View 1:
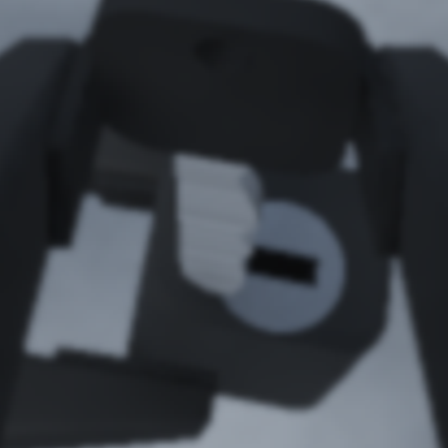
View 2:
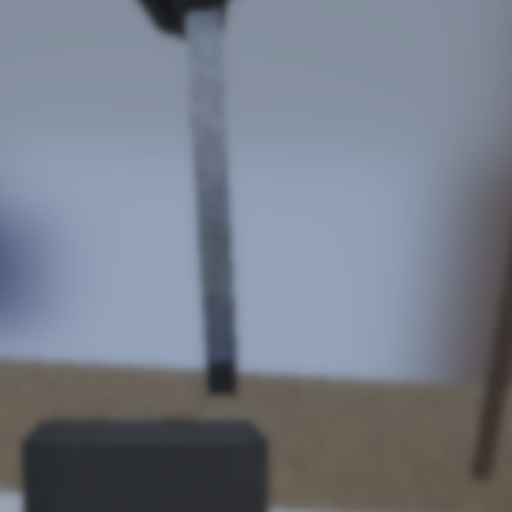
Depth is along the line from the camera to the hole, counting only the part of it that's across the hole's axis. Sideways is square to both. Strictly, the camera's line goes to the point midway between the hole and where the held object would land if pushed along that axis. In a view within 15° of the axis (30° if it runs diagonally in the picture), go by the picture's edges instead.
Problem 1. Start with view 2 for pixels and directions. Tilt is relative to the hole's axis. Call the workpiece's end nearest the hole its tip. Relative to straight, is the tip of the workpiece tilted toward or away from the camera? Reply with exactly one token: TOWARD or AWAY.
AWAY

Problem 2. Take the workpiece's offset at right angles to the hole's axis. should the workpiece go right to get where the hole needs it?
no

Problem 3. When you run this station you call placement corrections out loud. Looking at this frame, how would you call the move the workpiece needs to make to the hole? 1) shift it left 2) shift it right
1

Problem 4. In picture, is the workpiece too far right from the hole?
Yes

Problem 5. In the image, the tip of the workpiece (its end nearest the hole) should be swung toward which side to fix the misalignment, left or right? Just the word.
left

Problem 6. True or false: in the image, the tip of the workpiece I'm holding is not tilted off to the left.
True

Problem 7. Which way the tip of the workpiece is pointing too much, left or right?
It points too much to the right.

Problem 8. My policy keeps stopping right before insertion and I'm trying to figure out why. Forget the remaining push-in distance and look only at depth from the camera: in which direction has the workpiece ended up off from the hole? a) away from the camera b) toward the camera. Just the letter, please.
b
